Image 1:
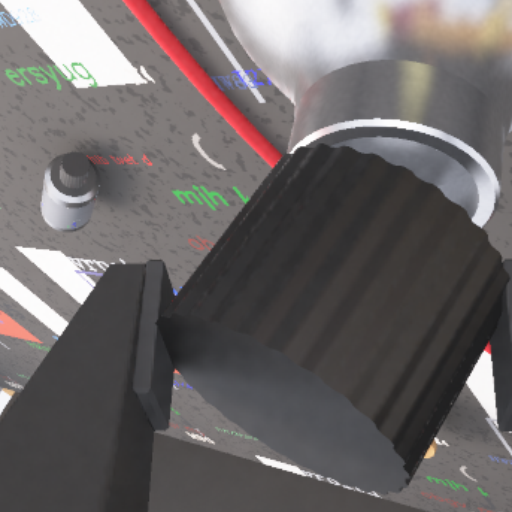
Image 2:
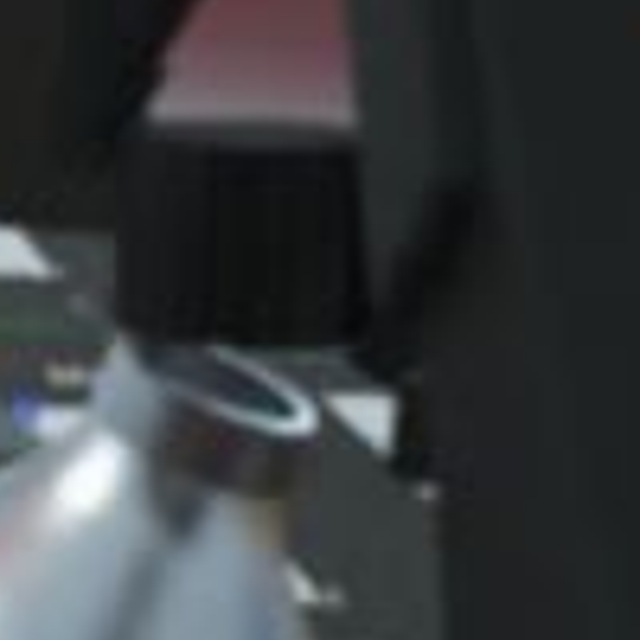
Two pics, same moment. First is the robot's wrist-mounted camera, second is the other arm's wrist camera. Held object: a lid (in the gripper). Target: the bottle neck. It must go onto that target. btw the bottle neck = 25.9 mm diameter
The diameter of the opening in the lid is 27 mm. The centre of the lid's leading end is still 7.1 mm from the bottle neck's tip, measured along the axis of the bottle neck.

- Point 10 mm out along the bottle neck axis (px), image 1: (378,266)

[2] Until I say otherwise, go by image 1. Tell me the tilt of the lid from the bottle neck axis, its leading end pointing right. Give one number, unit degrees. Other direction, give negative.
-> 22

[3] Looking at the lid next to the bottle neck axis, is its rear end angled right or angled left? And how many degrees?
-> Left, 22°
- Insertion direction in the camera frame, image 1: [0.16, -0.87, 0.47]
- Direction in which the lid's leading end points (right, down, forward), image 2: [-0.01, 1.00, 0.04]
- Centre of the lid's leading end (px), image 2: (244,327)

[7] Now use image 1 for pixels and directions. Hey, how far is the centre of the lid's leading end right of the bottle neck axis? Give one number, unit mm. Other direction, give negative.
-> 0.4
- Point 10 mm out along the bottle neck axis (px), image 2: (249,303)
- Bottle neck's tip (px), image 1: (389,195)
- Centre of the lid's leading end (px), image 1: (385,244)
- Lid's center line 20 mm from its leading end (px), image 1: (295,382)
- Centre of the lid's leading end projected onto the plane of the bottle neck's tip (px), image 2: (221,379)
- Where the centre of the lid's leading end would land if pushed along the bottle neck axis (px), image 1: (392,195)
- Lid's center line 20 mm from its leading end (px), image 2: (247,161)
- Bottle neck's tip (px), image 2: (217,378)

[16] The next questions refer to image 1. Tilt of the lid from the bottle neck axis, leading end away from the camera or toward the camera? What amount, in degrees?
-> Toward, 1°
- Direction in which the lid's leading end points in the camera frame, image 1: [0.51, -0.76, 0.40]
